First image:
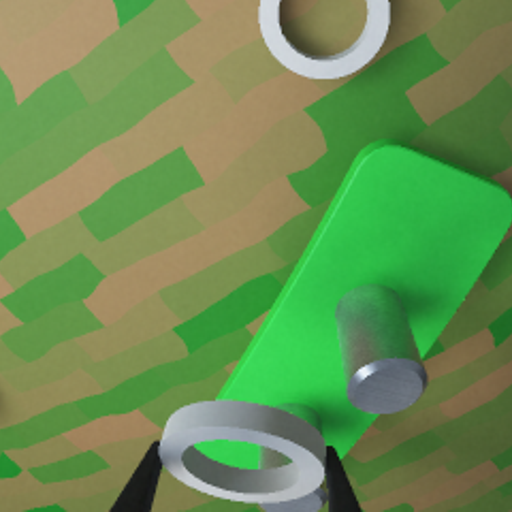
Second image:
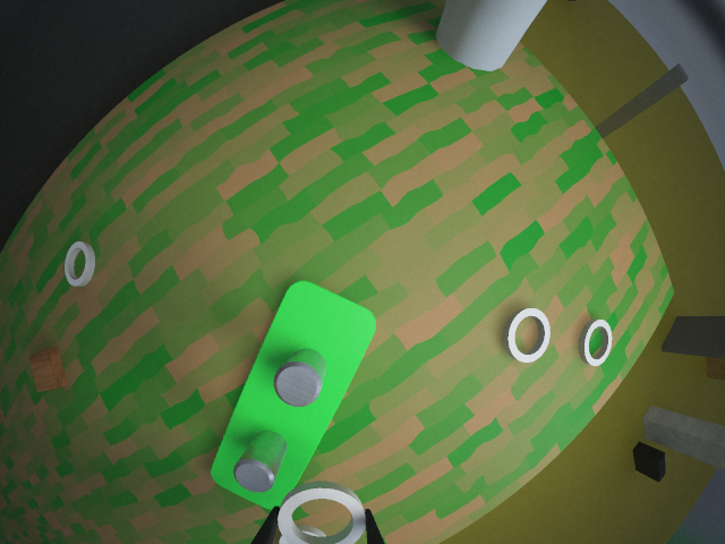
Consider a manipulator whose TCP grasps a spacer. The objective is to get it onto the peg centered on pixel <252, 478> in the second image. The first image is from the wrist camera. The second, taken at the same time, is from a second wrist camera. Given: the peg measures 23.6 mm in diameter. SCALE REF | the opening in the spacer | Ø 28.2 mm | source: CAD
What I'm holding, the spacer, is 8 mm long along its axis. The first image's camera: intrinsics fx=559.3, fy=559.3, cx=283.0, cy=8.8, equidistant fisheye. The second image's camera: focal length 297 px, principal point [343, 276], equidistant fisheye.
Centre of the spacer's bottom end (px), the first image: [245, 443]
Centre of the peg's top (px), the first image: [388, 391]
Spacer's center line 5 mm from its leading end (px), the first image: [242, 459]
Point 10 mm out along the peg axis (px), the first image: [394, 415]
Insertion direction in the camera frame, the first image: [0.00, -0.08, 1.00]
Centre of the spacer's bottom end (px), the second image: [321, 514]
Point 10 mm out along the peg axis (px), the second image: [247, 487]
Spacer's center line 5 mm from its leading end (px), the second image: [321, 520]
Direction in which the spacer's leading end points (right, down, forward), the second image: [-0.09, 0.24, 0.97]
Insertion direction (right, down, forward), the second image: [0.00, 0.08, 1.00]
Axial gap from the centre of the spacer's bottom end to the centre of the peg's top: 22 mm
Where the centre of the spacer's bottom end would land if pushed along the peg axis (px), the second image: [324, 489]
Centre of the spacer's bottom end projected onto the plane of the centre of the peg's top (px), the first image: [249, 386]
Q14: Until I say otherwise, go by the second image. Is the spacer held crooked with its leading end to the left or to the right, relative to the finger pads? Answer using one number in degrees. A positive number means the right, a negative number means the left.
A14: -5
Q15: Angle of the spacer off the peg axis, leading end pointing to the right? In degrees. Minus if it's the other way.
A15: -3
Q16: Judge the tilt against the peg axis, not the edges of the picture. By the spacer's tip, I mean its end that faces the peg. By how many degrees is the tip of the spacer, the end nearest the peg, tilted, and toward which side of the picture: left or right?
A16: 3° to the left
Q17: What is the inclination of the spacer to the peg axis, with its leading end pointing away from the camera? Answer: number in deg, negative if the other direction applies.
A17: 10
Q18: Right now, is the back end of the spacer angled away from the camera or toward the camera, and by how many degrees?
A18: Toward the camera, 10 degrees
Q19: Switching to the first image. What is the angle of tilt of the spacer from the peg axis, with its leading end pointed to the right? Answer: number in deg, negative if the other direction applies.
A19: 6
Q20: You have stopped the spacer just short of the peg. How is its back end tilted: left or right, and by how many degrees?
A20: Left, 6°
